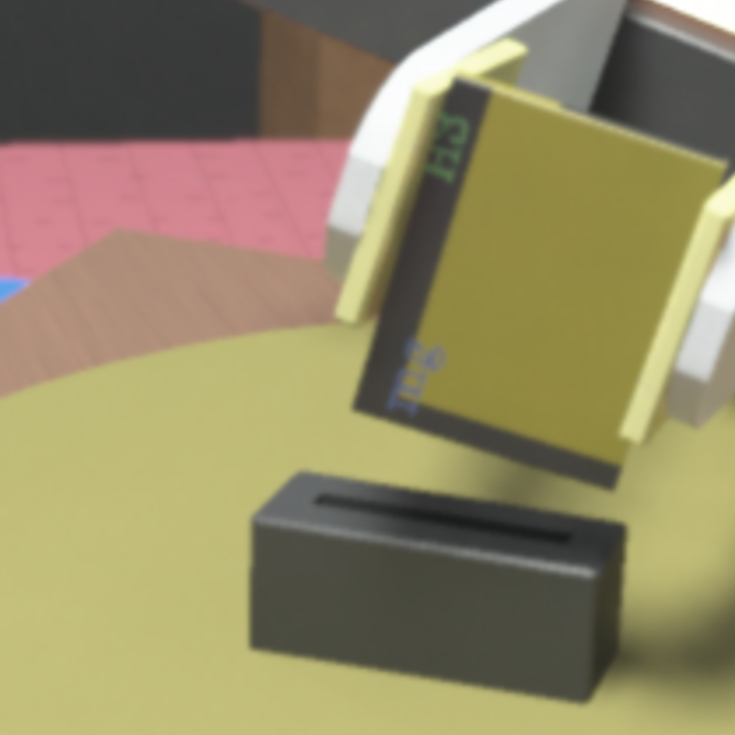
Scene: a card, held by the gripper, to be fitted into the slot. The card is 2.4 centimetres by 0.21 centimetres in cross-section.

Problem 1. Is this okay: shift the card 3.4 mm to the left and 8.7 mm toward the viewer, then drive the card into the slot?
Not yet. That move goes the wrong way. Swing the card's top 13 degrees to the left, pivoting on its leading end. Turn it 8 degrees clockwise, as seen from its top. Shift the card 3.4 mm to the left and 8.7 mm away from the viewer. Then slide it straight in.
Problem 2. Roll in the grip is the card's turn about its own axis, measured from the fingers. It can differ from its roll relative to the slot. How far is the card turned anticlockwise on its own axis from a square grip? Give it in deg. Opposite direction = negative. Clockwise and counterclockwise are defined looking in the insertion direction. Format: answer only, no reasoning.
9
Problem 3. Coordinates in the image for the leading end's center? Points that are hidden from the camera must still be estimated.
x=485, y=448
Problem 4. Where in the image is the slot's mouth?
x=443, y=518
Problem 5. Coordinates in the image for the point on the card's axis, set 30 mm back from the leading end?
x=585, y=138
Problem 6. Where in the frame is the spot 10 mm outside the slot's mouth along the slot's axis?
x=448, y=421
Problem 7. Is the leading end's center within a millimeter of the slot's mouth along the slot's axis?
no
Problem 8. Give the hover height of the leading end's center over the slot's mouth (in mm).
11.4 mm
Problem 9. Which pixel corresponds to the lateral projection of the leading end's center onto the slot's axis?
x=448, y=406
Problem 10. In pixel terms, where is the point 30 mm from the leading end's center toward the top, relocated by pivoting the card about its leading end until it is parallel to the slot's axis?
x=503, y=125
